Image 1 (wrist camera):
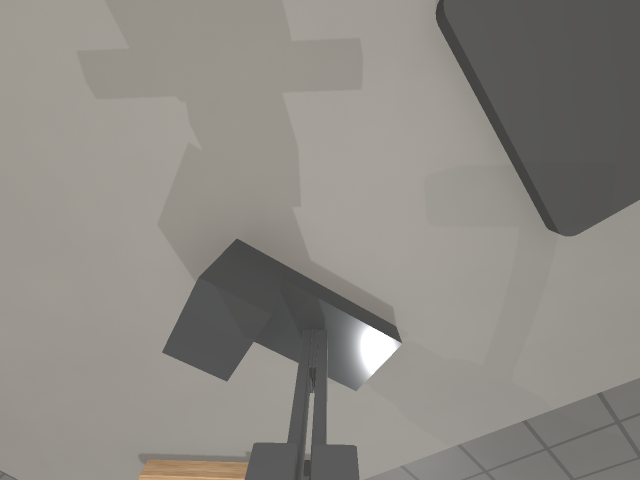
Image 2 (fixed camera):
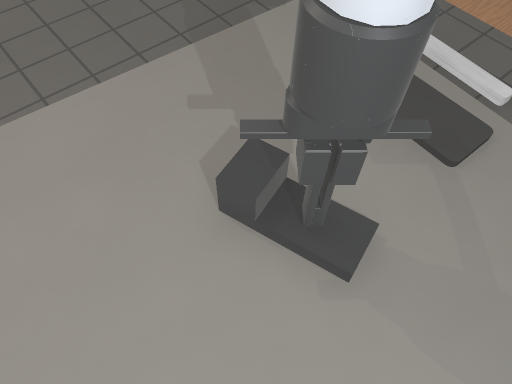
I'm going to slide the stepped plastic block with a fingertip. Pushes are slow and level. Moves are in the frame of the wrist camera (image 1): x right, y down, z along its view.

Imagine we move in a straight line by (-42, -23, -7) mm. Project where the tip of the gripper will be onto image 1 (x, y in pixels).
(243, 307)

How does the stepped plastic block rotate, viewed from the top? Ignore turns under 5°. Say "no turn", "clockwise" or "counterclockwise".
no turn
